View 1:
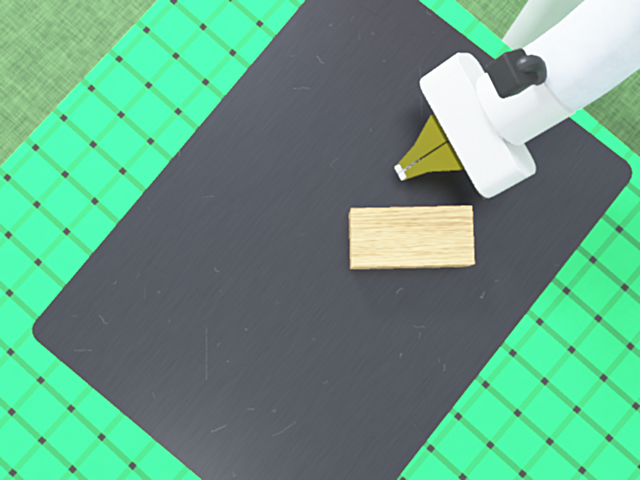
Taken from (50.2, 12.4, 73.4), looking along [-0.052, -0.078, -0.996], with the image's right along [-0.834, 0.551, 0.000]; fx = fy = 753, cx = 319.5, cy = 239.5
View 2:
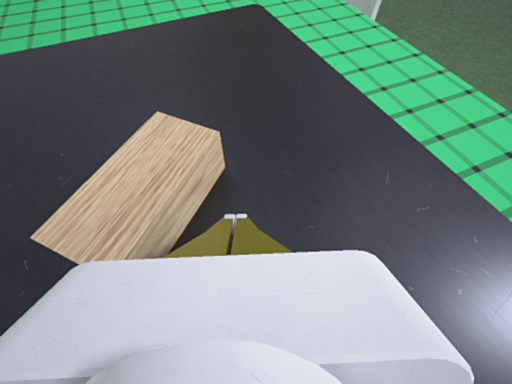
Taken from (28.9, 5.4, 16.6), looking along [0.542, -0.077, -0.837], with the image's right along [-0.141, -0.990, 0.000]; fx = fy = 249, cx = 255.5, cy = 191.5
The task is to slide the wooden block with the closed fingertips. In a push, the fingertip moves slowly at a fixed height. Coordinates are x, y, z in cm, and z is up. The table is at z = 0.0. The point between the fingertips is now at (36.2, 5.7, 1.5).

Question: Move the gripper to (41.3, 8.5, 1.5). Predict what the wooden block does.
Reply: It slides, and turns counterclockwise by about 10° (seen from above).
